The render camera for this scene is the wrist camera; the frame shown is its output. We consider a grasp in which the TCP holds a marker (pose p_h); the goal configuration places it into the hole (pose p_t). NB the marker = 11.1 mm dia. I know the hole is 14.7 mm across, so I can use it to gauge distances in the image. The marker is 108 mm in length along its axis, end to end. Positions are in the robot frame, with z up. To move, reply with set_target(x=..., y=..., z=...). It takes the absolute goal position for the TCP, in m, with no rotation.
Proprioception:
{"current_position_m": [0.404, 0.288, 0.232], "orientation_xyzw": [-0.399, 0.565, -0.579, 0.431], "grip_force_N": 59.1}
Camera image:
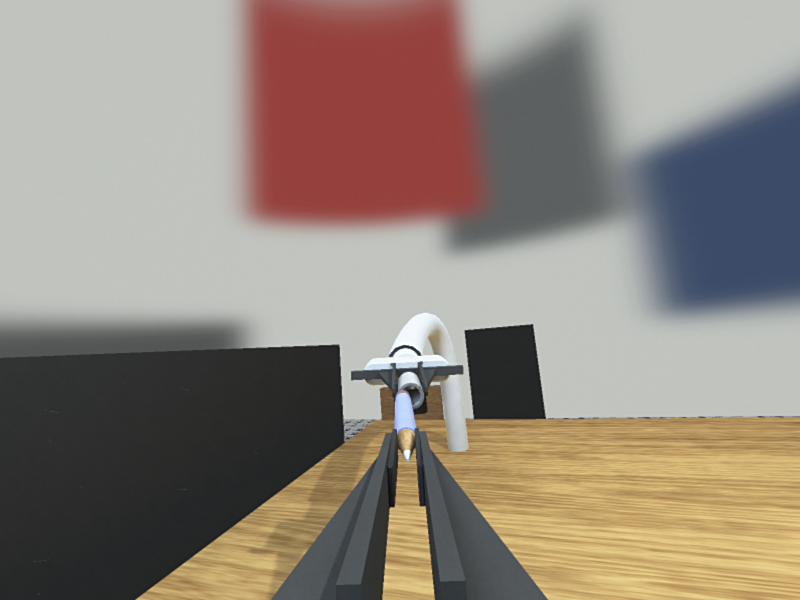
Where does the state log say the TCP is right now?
[0.404, 0.288, 0.232]
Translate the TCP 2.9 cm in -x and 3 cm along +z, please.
set_target(x=0.375, y=0.288, z=0.262)
